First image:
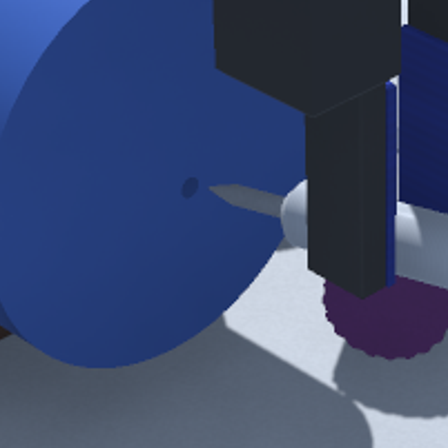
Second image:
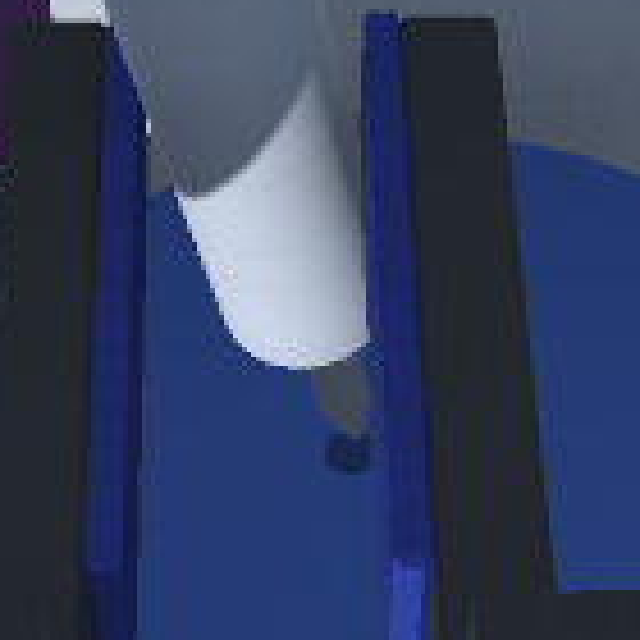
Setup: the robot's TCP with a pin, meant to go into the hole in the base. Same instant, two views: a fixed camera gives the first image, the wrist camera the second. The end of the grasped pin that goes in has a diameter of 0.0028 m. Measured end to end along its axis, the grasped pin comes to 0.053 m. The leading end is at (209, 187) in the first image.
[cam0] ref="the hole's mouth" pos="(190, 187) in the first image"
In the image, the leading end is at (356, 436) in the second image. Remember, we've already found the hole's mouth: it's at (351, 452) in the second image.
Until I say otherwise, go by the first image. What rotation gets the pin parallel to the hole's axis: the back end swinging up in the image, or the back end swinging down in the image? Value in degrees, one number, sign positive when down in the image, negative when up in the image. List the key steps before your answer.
Leading end at (209, 187)
30 mm back along its center line: (389, 236)
If it were straight, that would be at (363, 271)
The difference has a component of 43.5 px up in the image
At about 7.75 px/mm, that's 43.5 / 7.75 = 5.6 mm
Its back end leans asin(5.6 / 30) = 11° that way, so its leading end points down in the image
Answer: +11
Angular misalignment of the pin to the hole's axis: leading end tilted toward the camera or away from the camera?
toward
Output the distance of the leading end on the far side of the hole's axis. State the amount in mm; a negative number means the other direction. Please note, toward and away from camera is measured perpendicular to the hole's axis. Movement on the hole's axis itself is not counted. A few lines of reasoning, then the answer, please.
The first image: leading end at (209, 187), hole at (190, 187)
The second image: leading end at (356, 436), hole at (351, 452)
Let g be the gap along the axis, d the offset away from the first image's camera, and s the offset downward in the first image
s ≈ -1.2 mm
In the first image it looks 2.4 mm out along the axis: 0.75 g + 0.66 d = 2.4
In the second image it looks 0.3 mm across the axis (right is positive): -0.78 d + 0.63 s = 0.3
Solving: g = 4.4 mm, d = -1.4 mm
Answer: -1.4
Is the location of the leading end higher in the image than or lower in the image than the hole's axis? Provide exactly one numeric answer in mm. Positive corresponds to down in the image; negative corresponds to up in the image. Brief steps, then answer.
Leading end at (209, 187), hole at (190, 187)
Gap along the axis ≈ 4.3 mm
Pushed straight in, it lands at (188, 176)
Its miss has a component of 9.1 px up in the image
Scale that way ≈ 7.31 px/mm
Offset = 9.1 / 7.31 = 1.2 mm
Answer: -1.2
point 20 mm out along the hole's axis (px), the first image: (289, 241)
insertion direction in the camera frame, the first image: [-0.64, -0.44, 0.62]
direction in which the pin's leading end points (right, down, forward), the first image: [-0.76, -0.29, 0.58]
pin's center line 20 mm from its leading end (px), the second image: (295, 249)
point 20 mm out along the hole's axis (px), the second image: (359, 240)
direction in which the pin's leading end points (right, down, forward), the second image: [0.18, 0.60, 0.78]
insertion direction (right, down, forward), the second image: [0.00, 0.68, 0.73]
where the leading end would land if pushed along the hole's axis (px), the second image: (354, 478)
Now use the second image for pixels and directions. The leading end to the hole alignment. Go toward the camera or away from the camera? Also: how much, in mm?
1.8 mm away
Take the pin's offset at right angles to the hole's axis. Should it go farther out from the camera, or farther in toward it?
Farther out from the camera, 1.8 mm.
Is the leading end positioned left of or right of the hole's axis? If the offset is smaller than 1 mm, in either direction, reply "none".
none
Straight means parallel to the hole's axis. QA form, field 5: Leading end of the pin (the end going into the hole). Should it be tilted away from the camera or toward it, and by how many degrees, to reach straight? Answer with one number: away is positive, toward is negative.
-6°
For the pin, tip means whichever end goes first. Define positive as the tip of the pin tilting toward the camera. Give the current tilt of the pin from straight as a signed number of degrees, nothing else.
-6
